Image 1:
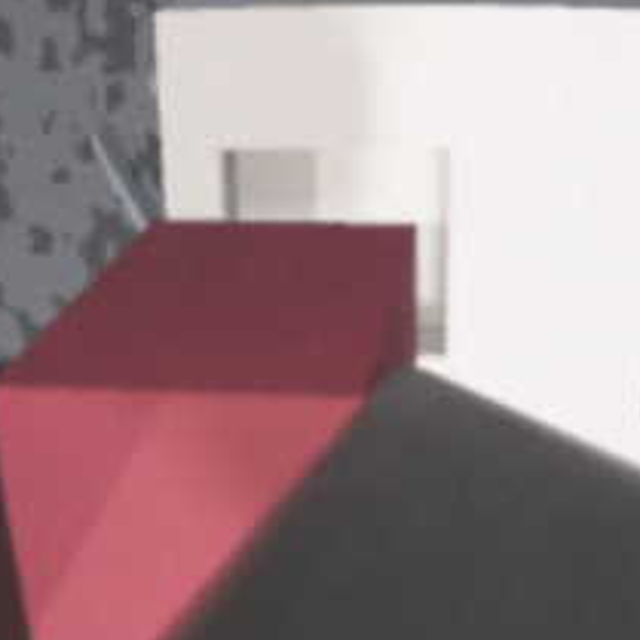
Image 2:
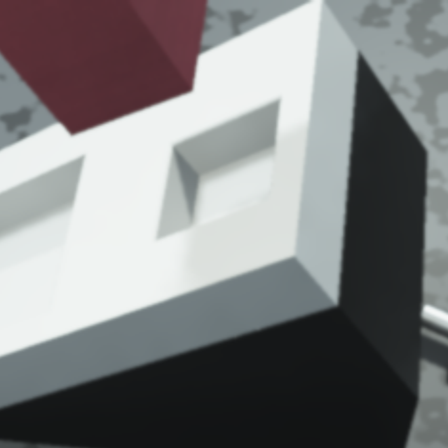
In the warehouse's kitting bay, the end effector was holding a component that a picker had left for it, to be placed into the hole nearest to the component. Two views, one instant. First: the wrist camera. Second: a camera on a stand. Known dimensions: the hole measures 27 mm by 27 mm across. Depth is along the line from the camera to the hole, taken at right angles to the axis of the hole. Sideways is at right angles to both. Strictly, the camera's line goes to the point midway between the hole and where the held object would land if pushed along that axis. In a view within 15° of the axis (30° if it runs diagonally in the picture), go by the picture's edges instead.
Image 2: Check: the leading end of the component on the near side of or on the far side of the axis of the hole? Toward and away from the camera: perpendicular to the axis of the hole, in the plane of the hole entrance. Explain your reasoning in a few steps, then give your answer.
Image 2: tip at [140, 63], hole at [216, 168]
Image 1: tip at [287, 346], hole at [337, 256]
Let g be the gap along the axis, d the offset away from image 2's camera, and s the offset to the right in image 2
s ≈ 2.1 mm
In image 2 it looks 23.6 mm out along the axis: 0.83 g + 0.56 d = 23.6
In image 1 it looks -3.2 mm across the axis (right is positive): 0.71 d - 0.7 s = -3.2
Solving: g = 30.1 mm, d = -2.4 mm
Answer: near side
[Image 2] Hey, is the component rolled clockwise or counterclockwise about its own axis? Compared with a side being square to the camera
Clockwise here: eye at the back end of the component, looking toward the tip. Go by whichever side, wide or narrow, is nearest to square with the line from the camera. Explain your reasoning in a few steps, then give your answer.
Across its tip, its midline runs from [82, 86] to [201, 39]
Square to the camera, that would run from [84, 109] to [196, 16]
So it's rolled about 31° clockwise
Answer: clockwise
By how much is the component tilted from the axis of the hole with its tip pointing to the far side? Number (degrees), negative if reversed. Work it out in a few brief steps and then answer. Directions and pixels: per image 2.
Tip at [140, 63]
10 mm back along its center line: [110, 24]
If it were straight, that would be at [107, 25]
The difference has a component of 1.7 px to the near side
At about 2.54 px/mm, that's 1.7 / 2.54 = 0.7 mm
Its back end leans asin(0.7 / 10) = 4° that way, so its tip points to the far side
Answer: 4
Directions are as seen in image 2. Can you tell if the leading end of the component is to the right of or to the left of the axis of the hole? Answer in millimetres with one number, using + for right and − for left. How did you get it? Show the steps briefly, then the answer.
Tip at [140, 63], hole at [216, 168]
Gap along the axis ≈ 30.1 mm
Pushed straight in, it lands at [228, 167]
Its miss has a component of 10.5 px right
Scale that way ≈ 5.11 px/mm
Offset = 10.5 / 5.11 = 2.1 mm
Answer: 2.1
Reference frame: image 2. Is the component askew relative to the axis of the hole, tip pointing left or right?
left
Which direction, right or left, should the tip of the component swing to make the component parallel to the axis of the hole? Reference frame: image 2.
right
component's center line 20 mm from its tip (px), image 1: [244, 435]
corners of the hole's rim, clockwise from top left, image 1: [222, 150], [449, 148], [447, 356], [234, 358]
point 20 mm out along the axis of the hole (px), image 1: [325, 317]
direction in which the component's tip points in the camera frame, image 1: [0.03, -0.42, 0.90]
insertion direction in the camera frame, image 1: [-0.06, -0.45, 0.89]
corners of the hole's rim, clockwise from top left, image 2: [171, 143], [280, 96], [267, 197], [153, 240]
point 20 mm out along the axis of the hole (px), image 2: [159, 102]
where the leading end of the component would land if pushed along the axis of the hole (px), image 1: [311, 249]
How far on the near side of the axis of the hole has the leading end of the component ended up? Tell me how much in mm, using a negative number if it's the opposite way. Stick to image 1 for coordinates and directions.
0.2
